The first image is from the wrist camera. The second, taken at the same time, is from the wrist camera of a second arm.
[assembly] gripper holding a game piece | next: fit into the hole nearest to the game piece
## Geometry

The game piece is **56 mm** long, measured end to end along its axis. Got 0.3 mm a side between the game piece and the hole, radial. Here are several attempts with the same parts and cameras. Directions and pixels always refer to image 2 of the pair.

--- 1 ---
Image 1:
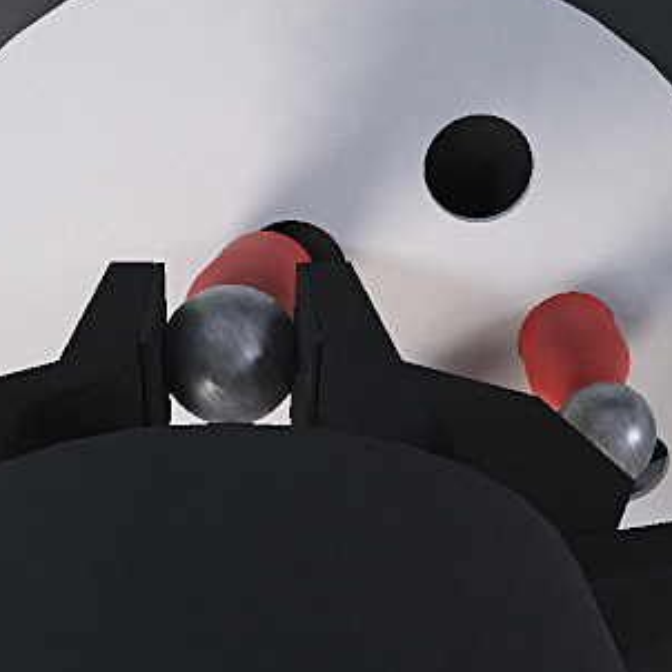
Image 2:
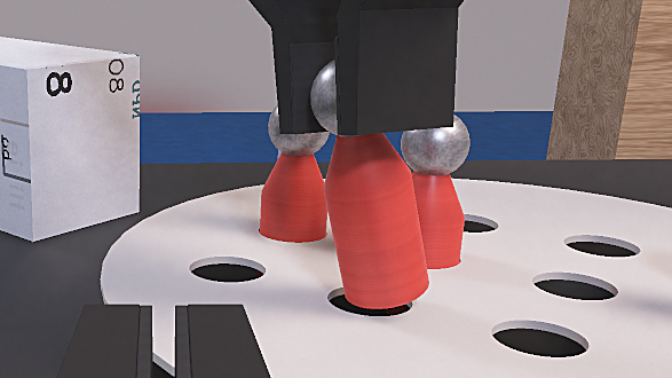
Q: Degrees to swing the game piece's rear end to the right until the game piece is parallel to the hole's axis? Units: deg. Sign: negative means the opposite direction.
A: 14
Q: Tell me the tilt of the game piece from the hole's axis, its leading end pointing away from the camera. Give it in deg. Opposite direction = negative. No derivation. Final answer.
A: 7
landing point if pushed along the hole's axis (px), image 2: (385, 306)
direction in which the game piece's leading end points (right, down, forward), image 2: [0.25, 0.89, 0.38]

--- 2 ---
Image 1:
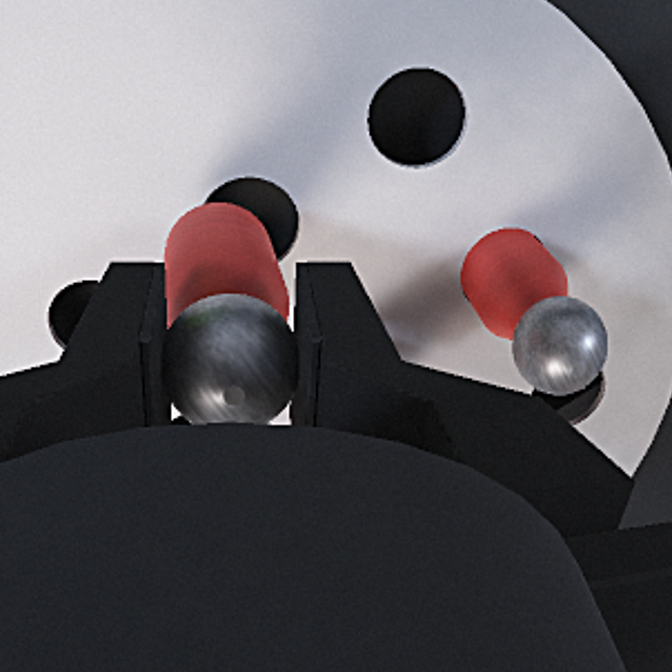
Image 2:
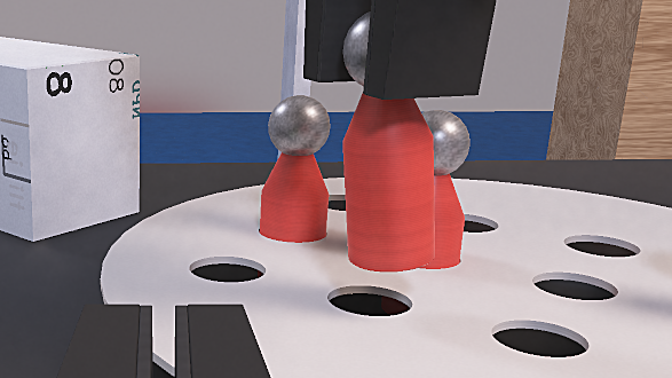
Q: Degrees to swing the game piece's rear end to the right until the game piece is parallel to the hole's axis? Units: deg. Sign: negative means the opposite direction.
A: 7
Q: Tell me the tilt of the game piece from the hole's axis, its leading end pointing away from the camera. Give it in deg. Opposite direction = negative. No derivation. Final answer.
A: 2
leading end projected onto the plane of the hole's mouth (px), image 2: (386, 308)
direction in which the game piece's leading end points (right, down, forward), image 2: [0.11, 0.94, 0.33]
